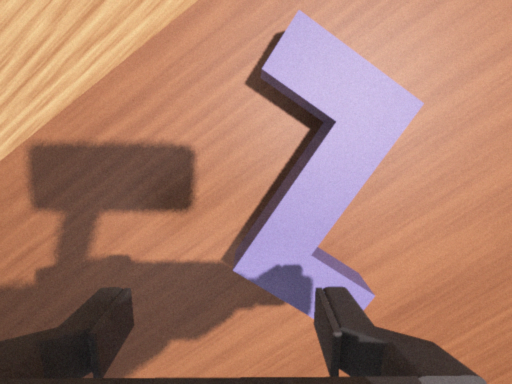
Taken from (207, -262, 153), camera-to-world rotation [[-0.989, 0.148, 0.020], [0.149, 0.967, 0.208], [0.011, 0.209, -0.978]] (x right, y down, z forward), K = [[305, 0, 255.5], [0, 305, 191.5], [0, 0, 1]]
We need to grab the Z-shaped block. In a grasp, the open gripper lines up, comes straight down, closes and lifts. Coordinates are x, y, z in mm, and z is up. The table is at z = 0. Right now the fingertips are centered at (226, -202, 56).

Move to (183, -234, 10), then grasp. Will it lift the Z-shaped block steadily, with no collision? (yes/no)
yes

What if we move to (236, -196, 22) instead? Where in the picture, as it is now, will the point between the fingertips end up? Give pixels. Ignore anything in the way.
(211, 280)

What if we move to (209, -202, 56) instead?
(272, 299)

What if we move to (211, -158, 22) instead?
(275, 342)

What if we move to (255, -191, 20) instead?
(174, 293)
